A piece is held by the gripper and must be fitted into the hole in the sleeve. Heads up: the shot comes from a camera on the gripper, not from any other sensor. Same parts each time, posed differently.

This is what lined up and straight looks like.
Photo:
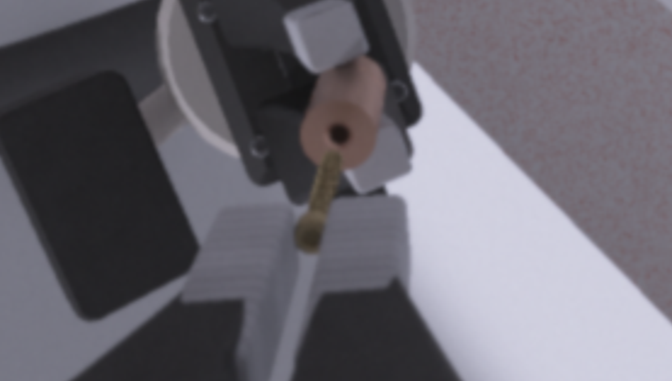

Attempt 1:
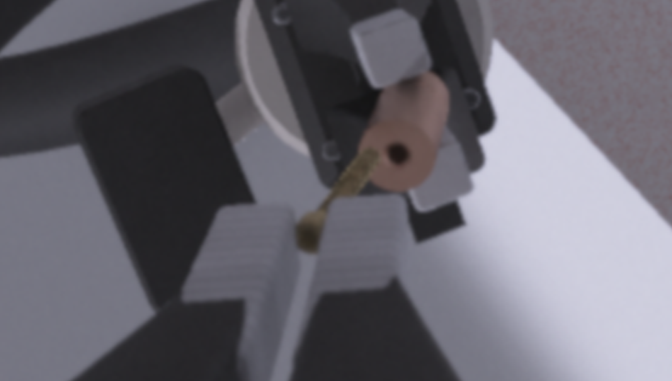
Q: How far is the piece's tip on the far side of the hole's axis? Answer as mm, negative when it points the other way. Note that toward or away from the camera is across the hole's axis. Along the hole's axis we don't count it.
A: -1.3

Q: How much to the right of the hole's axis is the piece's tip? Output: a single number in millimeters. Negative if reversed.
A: -3.4

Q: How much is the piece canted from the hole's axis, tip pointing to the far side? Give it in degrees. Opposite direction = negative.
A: -4

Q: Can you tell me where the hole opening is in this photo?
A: [397, 155]

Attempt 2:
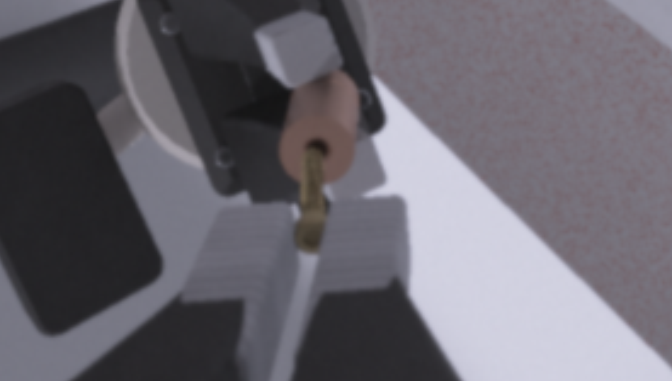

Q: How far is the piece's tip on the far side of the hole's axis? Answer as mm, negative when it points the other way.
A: -3.0

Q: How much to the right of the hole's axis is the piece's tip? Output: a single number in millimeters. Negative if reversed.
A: -0.5

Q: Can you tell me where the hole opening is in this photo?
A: [317, 151]

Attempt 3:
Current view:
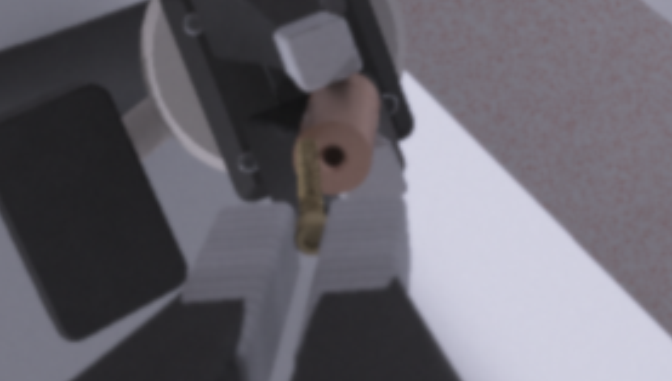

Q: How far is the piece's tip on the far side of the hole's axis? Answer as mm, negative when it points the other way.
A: -2.0

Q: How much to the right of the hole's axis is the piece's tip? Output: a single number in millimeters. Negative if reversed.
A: -3.8

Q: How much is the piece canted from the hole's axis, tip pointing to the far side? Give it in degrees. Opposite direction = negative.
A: -3

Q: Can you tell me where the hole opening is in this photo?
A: [332, 158]

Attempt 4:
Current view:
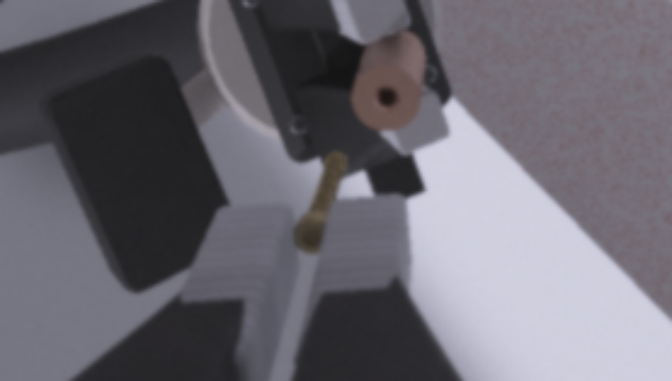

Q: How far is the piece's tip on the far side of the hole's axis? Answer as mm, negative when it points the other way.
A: +1.8

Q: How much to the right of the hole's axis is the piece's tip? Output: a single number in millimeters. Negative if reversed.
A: -5.1

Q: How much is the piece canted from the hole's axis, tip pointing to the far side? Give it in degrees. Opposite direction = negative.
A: 0

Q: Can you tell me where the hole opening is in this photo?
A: [386, 98]
